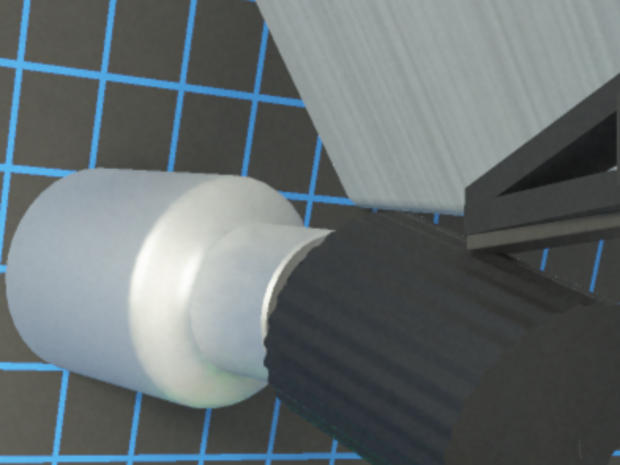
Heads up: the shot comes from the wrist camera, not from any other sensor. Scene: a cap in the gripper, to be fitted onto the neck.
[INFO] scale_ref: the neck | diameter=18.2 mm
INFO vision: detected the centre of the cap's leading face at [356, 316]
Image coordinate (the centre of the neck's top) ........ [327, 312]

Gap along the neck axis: 4.3 mm
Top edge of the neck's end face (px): [346, 231]
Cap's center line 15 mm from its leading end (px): [460, 374]
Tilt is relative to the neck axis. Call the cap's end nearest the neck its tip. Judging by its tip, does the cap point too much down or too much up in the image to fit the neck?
up
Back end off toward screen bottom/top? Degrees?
Toward screen bottom, 15°
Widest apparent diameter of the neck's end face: 165 px
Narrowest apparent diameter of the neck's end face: 120 px
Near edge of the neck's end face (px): [266, 302]
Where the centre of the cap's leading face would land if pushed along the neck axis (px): [327, 311]
